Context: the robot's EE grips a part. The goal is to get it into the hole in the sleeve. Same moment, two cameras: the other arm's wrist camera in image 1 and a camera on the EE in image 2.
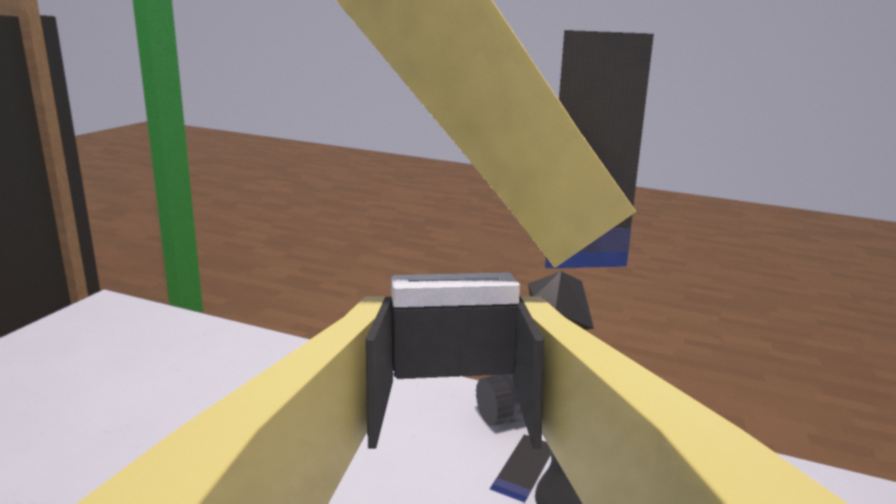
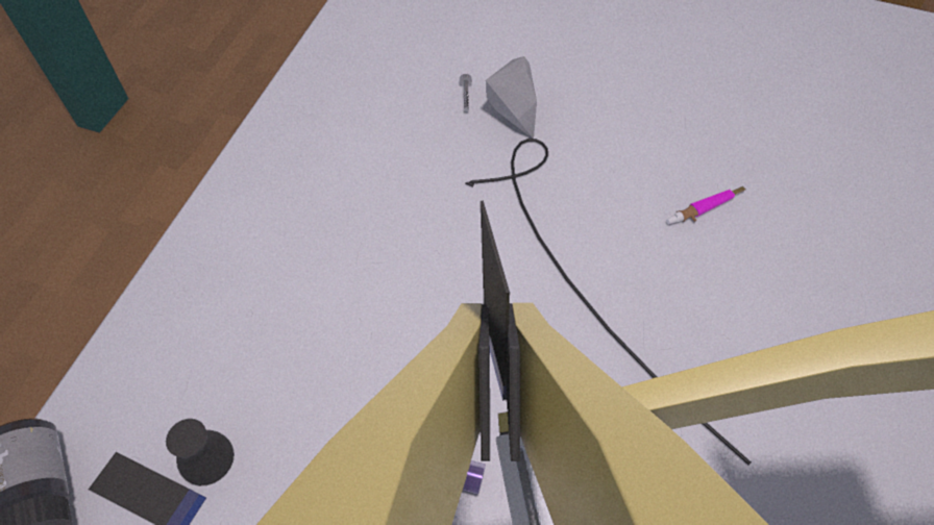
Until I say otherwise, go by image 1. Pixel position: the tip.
(586, 266)

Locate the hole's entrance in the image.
(454, 279)

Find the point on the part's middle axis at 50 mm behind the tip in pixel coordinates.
(606, 60)

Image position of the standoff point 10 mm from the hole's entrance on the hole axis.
(455, 239)

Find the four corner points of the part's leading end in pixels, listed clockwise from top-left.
(544, 267), (624, 265), (626, 266), (546, 268)

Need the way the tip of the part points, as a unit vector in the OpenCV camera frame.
[-0.03, 0.95, 0.30]

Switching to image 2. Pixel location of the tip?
(494, 362)

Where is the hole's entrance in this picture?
(528, 494)

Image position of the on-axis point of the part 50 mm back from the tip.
(494, 261)

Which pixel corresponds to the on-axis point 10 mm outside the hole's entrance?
(527, 484)

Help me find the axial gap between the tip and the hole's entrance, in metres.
0.0020 m

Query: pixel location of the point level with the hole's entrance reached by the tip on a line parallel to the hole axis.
(495, 365)

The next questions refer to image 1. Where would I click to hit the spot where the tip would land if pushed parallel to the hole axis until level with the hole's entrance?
(585, 274)

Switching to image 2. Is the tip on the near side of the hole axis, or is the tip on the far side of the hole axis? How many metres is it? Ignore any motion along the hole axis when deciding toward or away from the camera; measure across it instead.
Far side, 0.0335 m

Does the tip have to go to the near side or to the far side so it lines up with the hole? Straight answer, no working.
Near side

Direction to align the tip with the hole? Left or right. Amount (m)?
Right, 0.0044 m

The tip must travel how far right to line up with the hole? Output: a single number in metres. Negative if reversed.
+0.0044

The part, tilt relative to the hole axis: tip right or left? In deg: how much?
Left, 3.2 deg

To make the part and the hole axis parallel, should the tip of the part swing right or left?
Right

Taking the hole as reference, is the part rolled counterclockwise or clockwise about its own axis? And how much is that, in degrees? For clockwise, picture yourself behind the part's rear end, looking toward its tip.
Counterclockwise, 2.4 deg

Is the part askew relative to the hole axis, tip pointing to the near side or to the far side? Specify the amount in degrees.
Near side, 0.8 deg

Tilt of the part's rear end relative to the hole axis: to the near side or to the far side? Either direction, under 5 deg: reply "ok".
ok

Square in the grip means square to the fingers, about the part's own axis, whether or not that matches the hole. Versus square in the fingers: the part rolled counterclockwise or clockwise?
Counterclockwise

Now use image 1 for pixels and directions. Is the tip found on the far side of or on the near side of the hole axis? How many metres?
Far side, 0.0098 m
